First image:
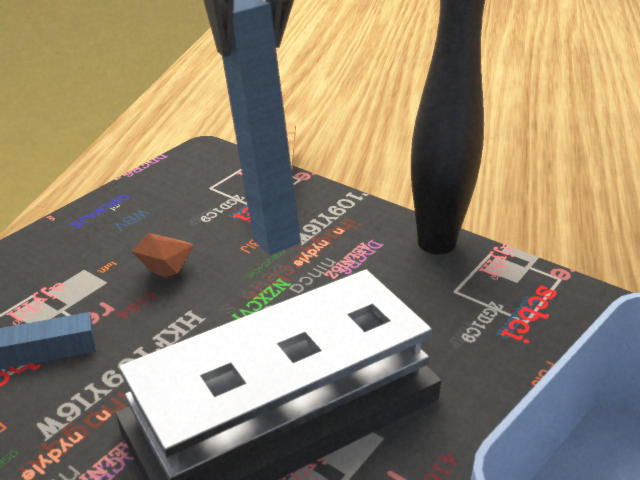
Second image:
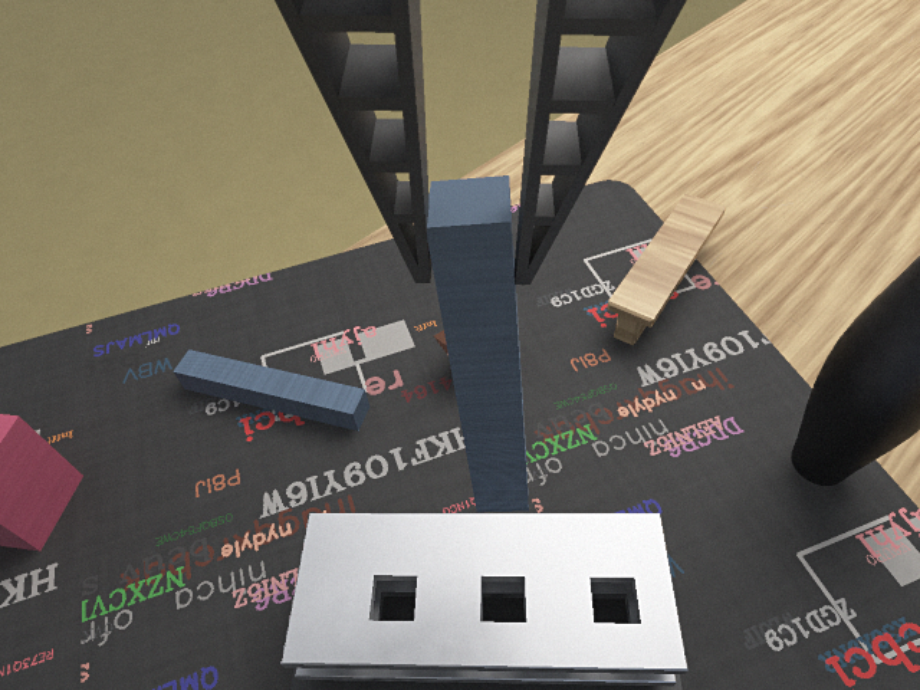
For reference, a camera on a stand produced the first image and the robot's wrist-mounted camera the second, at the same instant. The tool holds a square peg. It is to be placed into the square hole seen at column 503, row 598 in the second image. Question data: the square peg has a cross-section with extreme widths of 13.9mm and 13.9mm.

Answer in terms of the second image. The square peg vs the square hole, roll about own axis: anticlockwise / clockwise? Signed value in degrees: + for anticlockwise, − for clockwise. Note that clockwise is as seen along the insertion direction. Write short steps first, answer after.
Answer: Across its lower end, its midline runs from (477, 489) to (527, 488)
Matched to the square hole, that would run from (477, 489) to (527, 488)
So it's rolled about 0°
So: 0
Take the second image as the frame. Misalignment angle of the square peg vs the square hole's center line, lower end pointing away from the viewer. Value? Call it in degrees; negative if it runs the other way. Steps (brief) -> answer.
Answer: If it were straight, the square peg would be seen about 27° from end-on
It's seen about 31° from end-on
Its top leans 31 - 27 = 4° away from the viewer, so its lower end points toward the viewer
So: -4
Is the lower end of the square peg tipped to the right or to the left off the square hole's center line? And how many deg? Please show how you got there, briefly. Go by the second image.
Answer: Lower end at (502, 488)
50 mm back along its center line: (488, 367)
If it were straight, that would be at (502, 380)
The difference has a component of 13.8 px to the left
At about 4.65 px/mm, that's 13.8 / 4.65 = 3.0 mm
Its top leans asin(3.0 / 50) = 3° that way, so its lower end points to the right
So: Right, 3°
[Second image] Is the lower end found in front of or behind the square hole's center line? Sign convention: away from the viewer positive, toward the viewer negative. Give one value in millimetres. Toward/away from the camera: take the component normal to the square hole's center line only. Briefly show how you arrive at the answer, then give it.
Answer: The second image: lower end at (502, 488), square hole at (503, 598)
The first image: lower end at (277, 241), square hole at (299, 347)
Let g be the gap along the axis, d the offset away from the second image's camera, and s the offset to the right in the second image
s ≈ 0.0 mm
In the second image it looks 28.2 mm out along the axis: 0.31 g + 0.95 d = 28.2
In the first image it looks 41.1 mm out along the axis: 0.73 g + 0.6 d + 0.33 s = 41.1
Solving: g = 43.6 mm, d = 15.5 mm
So: 15.5
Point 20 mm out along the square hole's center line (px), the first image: (298, 309)
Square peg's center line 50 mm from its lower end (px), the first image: (259, 124)
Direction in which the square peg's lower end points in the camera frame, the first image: [0.10, 0.83, 0.55]
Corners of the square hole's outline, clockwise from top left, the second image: (480, 576), (525, 576), (526, 622), (480, 621)
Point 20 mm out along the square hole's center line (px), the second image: (503, 576)
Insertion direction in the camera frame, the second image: [0.05, 0.62, 0.78]
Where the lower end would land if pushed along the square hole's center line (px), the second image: (502, 550)
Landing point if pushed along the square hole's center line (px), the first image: (280, 325)
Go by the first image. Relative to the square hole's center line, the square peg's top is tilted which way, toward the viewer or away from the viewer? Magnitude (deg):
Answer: Away, 2°
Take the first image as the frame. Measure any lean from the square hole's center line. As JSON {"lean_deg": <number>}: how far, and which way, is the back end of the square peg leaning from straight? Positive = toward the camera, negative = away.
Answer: {"lean_deg": -2}
